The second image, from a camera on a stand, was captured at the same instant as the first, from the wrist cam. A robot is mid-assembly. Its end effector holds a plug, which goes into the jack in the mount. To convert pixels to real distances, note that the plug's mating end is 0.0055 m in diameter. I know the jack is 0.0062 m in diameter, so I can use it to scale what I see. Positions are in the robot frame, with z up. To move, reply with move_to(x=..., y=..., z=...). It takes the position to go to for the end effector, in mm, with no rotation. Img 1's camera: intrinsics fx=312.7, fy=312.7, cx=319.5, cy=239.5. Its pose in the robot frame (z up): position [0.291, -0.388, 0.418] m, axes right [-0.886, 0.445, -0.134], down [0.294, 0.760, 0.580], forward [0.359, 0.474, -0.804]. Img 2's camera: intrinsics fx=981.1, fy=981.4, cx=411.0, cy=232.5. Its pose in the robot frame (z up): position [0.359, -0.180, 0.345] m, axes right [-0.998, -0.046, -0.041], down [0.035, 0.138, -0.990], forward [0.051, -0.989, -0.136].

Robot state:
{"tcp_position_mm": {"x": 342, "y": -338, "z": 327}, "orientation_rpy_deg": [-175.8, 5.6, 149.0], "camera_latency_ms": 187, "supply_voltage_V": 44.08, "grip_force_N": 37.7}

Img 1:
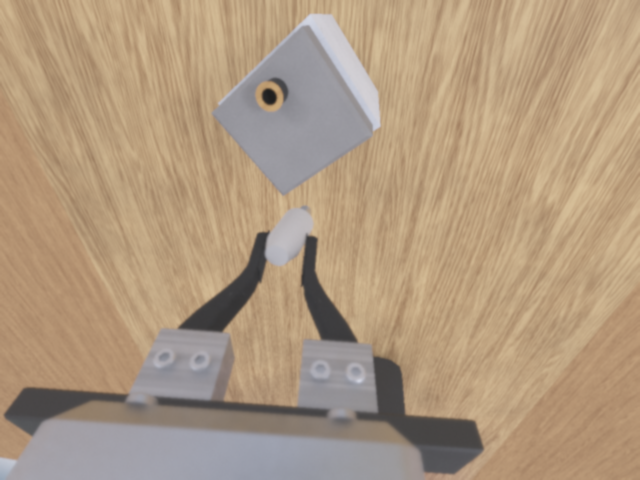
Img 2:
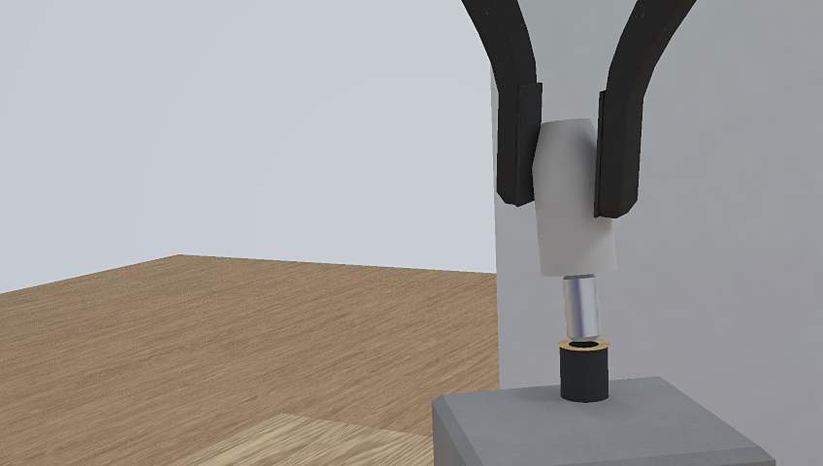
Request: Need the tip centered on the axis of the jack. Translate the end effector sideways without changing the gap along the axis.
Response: move_to(x=337, y=-382, z=327)
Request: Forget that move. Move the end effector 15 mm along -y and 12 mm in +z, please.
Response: move_to(x=342, y=-353, z=339)
